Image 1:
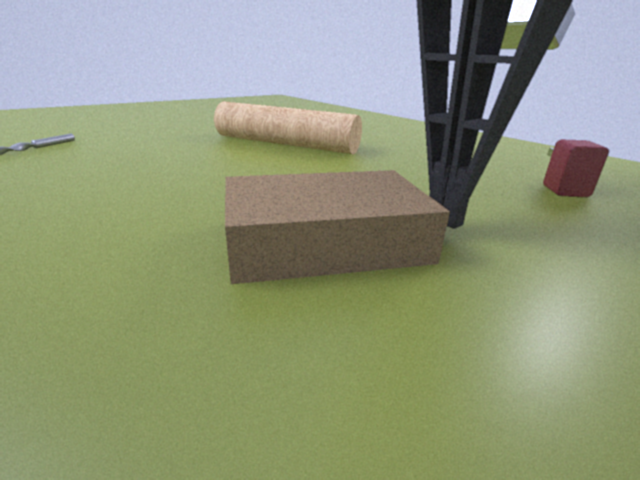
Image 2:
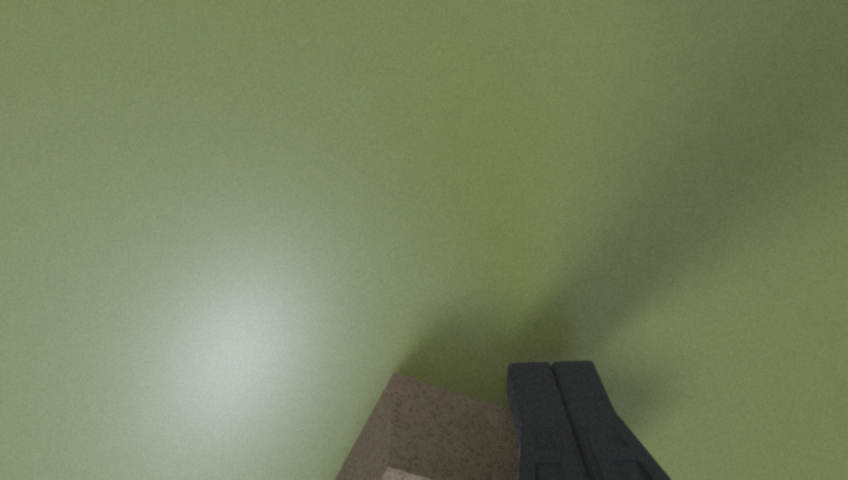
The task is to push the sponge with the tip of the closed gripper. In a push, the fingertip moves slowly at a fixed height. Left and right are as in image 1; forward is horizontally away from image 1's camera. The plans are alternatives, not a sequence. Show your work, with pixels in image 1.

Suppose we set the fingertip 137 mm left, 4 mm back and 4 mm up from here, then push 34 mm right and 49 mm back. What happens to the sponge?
Center of mass: [325, 217]
Path: [202, 211] to [248, 257]
Looking along the push, its line passes 50 mm right of the center of mass.
Pushing on the right turns it counterclockwise.
Answer: It slides, and turns counterclockwise by about 15° (seen from above).

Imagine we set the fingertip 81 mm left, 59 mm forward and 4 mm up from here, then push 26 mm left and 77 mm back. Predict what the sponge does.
Center of mass: [325, 217]
Path: [306, 177] to [251, 222]
Looking along the push, its line passes 36 mm right of the center of mass.
Pushing on the right turns it counterclockwise.
Answer: It slides, and turns counterclockwise by about 35° (seen from above).

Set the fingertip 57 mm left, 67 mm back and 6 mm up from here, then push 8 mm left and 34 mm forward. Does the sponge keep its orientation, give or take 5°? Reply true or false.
Center of mass: [325, 217]
Path: [355, 271] to [334, 234]
The line of the push goes through the center of mass.
That leaves almost no lever to turn it.
Answer: true

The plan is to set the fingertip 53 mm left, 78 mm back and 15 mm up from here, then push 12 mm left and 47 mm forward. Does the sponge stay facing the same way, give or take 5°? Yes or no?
Center of mass: [325, 217]
Path: [371, 268] to [334, 215]
The line of the push goes through the center of mass.
That leaves almost no lever to turn it.
Answer: Yes

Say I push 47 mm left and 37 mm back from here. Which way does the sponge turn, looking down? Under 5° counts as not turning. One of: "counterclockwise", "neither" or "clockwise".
Center of mass: [325, 217]
Path: [443, 221] to [371, 250]
Looking along the push, its line passes 31 mm left of the center of mass.
Pushing on the left turns it clockwise.
Answer: clockwise

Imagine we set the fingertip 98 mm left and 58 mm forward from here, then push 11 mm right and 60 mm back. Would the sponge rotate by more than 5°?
Center of mass: [325, 217]
Path: [282, 183] to [293, 218]
Looking along the push, its line passes 15 mm right of the center of mass.
Pushing on the right turns it counterclockwise.
Answer: Yes
